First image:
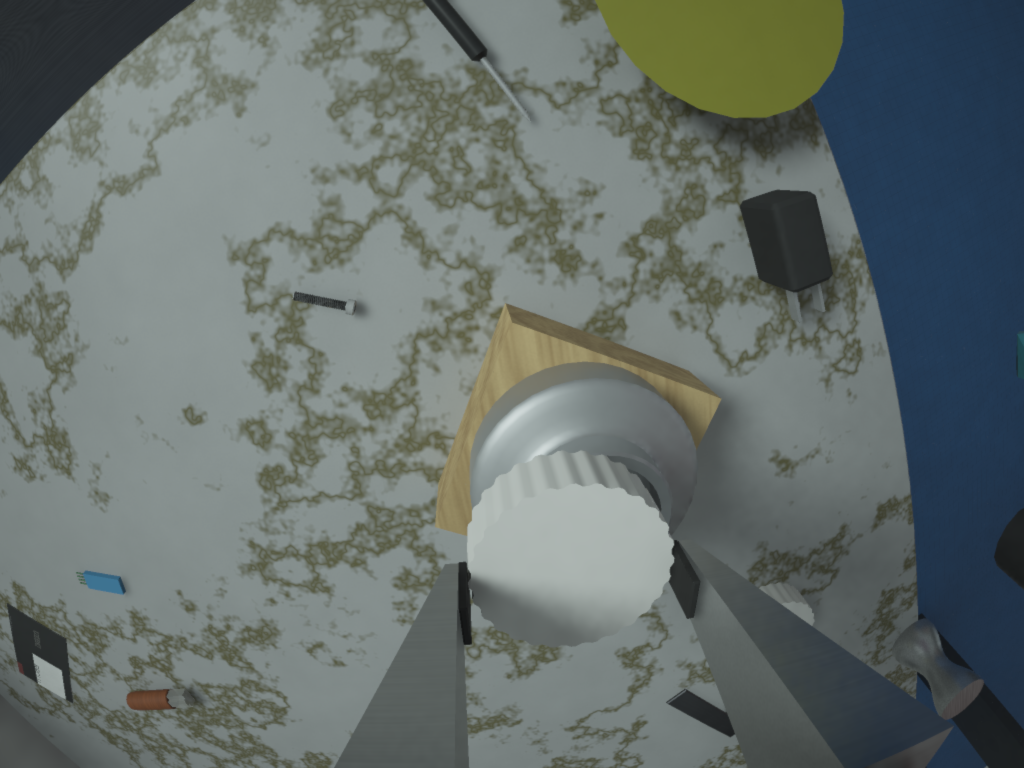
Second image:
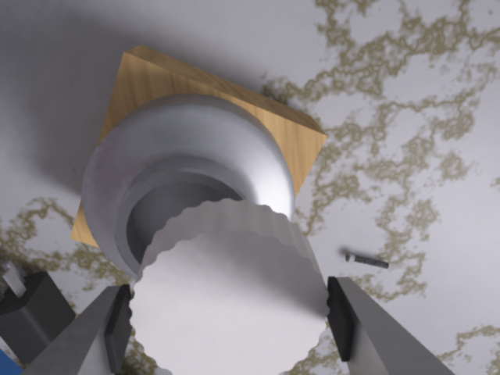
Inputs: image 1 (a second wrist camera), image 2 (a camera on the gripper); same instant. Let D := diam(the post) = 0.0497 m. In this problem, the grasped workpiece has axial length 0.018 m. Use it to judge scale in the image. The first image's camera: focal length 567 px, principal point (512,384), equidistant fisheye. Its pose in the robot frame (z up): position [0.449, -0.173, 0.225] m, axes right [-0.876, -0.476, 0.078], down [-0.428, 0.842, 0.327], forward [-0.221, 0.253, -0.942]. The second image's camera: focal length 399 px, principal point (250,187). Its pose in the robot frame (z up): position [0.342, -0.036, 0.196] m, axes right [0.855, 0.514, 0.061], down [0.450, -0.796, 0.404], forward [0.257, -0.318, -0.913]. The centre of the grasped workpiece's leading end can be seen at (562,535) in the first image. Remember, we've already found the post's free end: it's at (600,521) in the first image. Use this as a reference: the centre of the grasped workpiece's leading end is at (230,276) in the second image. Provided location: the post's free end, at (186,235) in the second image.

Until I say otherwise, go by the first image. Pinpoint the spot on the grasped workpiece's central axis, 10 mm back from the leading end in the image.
(568,556)
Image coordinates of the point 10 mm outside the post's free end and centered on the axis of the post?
(607,539)
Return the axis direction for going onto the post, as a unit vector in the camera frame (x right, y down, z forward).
[-0.08, -0.33, 0.94]
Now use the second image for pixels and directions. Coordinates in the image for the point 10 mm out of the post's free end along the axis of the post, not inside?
(183,251)
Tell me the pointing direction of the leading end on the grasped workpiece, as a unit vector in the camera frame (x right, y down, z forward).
[-0.06, -0.40, 0.91]
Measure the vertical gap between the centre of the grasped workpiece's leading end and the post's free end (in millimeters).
15.0 mm
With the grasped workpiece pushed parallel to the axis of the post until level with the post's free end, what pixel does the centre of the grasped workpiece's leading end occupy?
(229,250)
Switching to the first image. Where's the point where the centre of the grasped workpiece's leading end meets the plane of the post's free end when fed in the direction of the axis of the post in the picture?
(555,508)
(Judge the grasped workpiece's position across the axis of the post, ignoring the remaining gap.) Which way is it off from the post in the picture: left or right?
Left
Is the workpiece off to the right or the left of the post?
It's off to the left.
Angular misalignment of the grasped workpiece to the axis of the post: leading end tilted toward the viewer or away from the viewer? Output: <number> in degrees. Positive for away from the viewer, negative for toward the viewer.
0
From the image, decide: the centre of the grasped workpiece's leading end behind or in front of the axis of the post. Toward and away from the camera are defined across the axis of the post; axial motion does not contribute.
in front
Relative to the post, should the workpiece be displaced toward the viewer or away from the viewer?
Away from the viewer
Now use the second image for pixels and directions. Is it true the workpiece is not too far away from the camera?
No
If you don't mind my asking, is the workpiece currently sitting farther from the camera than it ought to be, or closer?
farther
